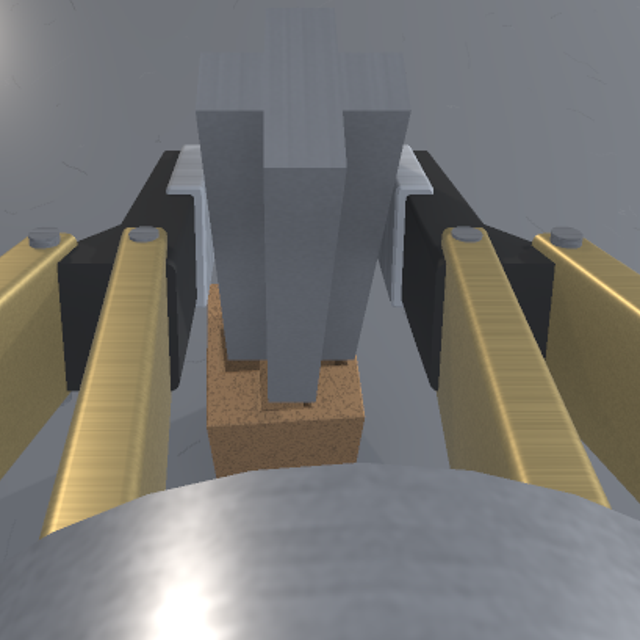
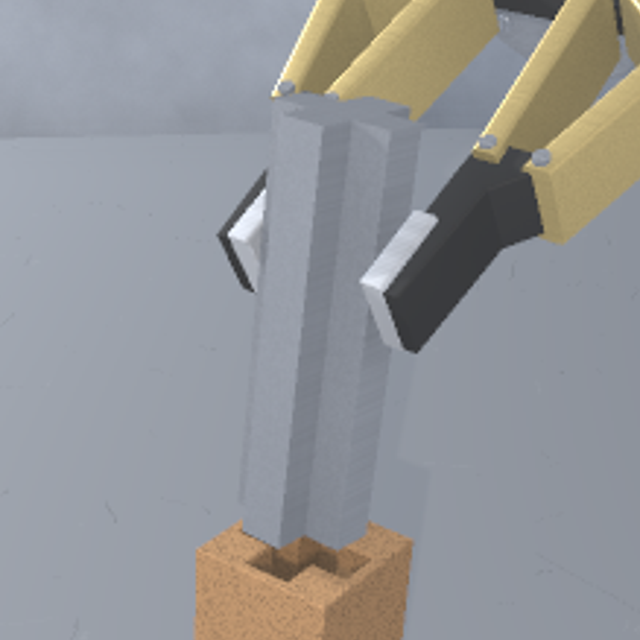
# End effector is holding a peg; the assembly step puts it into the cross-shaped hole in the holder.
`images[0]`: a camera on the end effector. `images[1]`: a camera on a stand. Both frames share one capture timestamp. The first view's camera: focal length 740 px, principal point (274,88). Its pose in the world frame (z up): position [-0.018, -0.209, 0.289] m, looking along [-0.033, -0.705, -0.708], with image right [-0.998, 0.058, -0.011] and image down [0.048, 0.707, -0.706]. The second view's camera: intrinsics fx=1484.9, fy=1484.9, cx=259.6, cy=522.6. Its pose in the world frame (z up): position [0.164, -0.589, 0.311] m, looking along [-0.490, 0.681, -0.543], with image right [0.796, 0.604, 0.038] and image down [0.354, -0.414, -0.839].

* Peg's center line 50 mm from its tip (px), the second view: (320,348)
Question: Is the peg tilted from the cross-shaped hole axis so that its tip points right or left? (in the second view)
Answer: Left
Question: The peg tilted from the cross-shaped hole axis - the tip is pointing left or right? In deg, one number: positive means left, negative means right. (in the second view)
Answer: 2
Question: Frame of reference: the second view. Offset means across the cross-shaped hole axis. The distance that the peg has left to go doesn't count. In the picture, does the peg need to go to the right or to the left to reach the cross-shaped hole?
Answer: It needs to go to the right.
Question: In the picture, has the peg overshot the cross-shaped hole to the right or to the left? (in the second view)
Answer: It has overshot to the left.
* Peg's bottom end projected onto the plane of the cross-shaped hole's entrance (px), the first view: (290,348)
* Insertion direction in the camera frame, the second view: [-0.04, 0.84, 0.54]
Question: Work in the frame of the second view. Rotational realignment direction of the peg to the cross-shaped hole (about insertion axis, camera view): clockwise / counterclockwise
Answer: counterclockwise
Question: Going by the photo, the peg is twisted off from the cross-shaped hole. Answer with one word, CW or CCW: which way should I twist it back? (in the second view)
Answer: CCW
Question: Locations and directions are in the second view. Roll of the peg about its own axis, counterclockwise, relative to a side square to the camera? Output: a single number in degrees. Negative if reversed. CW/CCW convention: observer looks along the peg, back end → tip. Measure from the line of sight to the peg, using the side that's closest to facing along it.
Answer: -36
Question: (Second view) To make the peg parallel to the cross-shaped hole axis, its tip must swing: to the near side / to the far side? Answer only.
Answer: Far side
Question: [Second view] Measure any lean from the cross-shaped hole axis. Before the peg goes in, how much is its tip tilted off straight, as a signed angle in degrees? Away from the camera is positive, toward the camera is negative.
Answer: -4°
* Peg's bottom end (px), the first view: (290,337)
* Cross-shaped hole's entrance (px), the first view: (280,345)
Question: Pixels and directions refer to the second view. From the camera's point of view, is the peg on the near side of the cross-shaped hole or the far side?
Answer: The far side.
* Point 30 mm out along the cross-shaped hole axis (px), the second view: (312,448)
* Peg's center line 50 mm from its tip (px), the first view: (294,253)
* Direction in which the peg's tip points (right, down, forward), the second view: [-0.09, 0.87, 0.48]
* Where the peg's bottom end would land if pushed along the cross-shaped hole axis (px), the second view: (299,538)
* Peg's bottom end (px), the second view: (301,519)
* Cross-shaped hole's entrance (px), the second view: (306,543)
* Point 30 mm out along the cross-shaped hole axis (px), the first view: (280,292)
